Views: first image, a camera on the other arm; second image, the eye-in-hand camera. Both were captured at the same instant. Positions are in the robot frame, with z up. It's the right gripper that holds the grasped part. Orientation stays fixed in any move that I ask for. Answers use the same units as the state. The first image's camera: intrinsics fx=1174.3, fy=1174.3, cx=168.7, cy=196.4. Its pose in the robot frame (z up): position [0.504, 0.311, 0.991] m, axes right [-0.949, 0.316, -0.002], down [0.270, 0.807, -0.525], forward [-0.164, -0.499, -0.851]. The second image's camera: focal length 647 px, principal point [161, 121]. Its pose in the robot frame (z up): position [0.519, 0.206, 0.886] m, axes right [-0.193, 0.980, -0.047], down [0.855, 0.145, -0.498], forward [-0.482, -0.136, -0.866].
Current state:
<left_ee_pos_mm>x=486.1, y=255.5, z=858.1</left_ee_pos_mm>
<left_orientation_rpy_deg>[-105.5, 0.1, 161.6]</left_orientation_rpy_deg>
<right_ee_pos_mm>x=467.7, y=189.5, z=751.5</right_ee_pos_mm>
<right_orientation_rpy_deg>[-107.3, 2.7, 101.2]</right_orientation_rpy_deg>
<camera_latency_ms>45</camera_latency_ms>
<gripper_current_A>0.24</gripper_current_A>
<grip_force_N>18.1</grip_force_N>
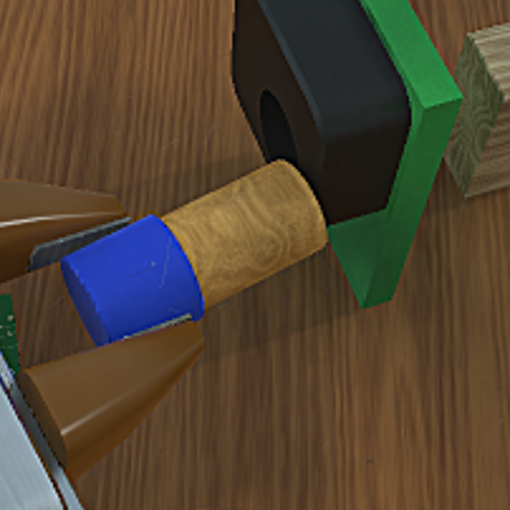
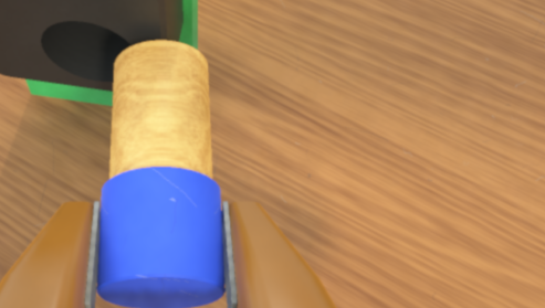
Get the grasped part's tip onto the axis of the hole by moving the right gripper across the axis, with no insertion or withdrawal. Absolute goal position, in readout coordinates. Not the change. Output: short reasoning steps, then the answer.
Now at x=467.7, y=189.5, z=751.5
Move by x=0.0, y=-19.4, z=-1.0
x: 467.7 + 0.0 = 467.7
y: 189.5 - 19.4 = 170.1
z: 751.5 - 1.0 = 750.5
Answer: x=467.7, y=170.1, z=750.5
